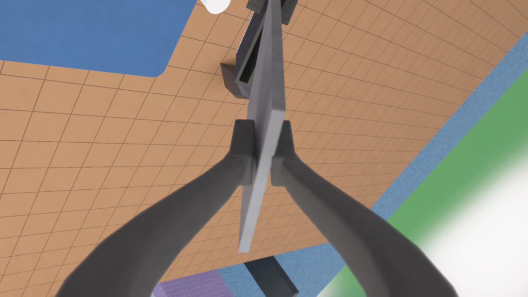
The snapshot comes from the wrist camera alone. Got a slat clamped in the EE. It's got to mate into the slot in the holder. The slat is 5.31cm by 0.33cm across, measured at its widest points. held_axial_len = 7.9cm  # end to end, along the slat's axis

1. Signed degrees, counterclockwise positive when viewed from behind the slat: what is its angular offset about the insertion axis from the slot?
+13
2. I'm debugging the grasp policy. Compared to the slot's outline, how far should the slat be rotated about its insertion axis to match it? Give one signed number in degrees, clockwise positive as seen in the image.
13°
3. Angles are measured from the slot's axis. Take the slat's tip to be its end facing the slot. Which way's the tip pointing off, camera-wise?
Toward the camera.
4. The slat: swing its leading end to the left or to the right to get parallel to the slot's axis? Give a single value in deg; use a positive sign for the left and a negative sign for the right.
3
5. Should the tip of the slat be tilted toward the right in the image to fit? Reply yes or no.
no
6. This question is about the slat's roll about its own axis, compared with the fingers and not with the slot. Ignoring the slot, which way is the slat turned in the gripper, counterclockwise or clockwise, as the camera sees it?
It's turned clockwise in the gripper.
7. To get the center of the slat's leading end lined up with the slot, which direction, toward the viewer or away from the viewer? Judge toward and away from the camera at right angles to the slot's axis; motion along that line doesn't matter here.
Toward
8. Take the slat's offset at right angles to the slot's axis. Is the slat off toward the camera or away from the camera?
away from the camera
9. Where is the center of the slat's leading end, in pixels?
x=262, y=53
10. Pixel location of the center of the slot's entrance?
x=267, y=27
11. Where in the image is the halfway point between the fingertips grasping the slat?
x=262, y=132
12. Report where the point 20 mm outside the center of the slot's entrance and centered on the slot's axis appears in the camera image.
x=270, y=44
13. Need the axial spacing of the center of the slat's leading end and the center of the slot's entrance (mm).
12.6 mm
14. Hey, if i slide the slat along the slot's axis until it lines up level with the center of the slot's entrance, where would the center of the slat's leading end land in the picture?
x=261, y=41
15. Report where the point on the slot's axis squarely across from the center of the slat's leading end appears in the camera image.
x=269, y=37
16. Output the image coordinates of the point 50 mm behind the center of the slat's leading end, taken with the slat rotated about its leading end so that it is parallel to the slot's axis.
x=267, y=113
